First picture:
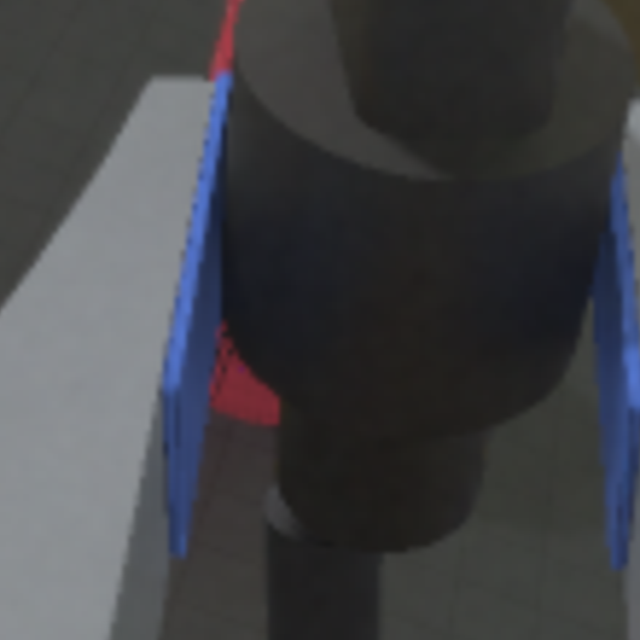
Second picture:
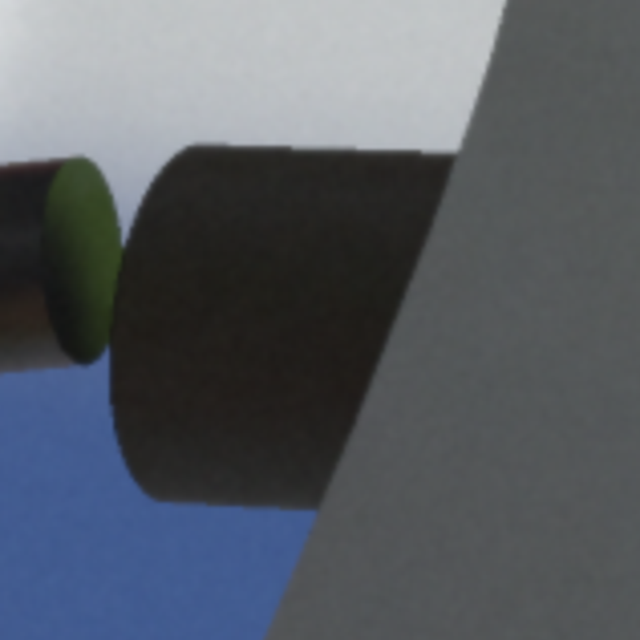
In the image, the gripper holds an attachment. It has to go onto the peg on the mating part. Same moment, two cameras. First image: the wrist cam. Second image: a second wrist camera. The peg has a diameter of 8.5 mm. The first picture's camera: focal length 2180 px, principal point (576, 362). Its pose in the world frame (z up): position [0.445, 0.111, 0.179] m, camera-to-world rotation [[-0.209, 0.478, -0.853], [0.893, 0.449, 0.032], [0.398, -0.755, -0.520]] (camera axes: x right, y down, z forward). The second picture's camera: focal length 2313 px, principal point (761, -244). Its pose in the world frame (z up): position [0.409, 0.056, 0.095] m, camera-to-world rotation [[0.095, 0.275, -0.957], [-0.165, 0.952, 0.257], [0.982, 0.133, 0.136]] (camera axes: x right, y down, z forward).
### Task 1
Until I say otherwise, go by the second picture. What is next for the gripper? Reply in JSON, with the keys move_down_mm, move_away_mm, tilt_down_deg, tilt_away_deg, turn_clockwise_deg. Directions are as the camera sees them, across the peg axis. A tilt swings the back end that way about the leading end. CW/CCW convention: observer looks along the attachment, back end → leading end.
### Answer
{"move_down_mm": -2.8, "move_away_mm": -2.5, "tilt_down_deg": -7, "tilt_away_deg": 2, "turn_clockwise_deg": 0}
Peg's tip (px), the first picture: (324, 504)
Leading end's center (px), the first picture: (378, 475)
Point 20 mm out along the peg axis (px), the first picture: (326, 280)
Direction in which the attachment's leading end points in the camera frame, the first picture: [-0.15, 0.69, 0.70]
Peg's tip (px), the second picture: (83, 260)
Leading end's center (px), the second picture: (179, 319)
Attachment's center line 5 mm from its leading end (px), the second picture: (294, 324)
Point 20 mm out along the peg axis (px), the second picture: (560, 213)
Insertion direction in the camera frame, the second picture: [-0.99, 0.11, 0.09]
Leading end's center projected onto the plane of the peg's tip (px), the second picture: (110, 326)
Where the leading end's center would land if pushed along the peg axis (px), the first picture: (377, 506)
